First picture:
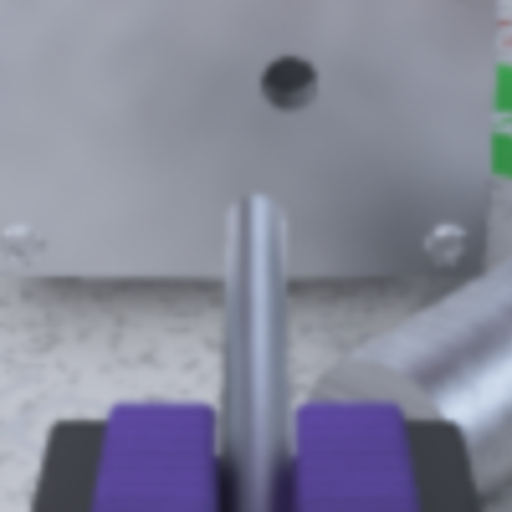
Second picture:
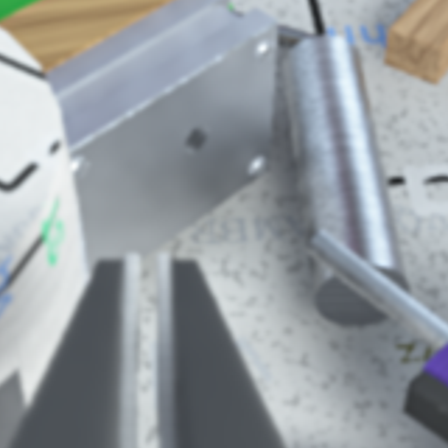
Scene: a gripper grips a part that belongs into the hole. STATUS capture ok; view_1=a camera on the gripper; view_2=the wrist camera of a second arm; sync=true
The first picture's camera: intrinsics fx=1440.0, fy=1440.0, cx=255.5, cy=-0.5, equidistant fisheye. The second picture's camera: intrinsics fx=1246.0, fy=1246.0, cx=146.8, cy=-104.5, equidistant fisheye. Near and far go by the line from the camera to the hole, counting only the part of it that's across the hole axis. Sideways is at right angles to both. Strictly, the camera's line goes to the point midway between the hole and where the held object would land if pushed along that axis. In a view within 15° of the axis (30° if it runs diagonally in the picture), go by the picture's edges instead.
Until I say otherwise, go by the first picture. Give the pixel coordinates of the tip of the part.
(256, 220)
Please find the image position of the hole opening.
(290, 83)
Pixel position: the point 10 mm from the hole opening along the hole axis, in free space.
(291, 110)
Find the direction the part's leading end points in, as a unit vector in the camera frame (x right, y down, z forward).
[0.00, -0.37, 0.93]
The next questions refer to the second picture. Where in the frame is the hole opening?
(196, 138)
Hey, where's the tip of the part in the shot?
(315, 241)
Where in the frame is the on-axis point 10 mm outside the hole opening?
(227, 160)
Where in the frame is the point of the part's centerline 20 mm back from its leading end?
(386, 296)
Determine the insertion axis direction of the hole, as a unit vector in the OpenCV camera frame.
[-0.68, -0.37, 0.63]
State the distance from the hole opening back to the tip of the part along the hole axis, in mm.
40.5
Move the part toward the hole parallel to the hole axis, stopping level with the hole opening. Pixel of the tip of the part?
(183, 150)
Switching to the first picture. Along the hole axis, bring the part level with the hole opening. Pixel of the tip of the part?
(256, 89)
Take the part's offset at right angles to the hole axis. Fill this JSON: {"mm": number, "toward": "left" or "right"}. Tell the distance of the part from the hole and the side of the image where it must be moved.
{"mm": 4.4, "toward": "right"}
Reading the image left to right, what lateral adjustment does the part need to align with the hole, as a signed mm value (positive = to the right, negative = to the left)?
+4.4 mm
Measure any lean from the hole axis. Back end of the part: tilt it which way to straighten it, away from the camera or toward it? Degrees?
Toward the camera, 5.8°
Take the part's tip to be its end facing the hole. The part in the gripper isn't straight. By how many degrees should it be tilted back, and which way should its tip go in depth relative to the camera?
5.8°, tip away from the camera
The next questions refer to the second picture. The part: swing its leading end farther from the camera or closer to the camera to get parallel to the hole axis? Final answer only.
farther
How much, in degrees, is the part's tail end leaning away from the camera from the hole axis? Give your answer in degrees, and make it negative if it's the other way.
4.6
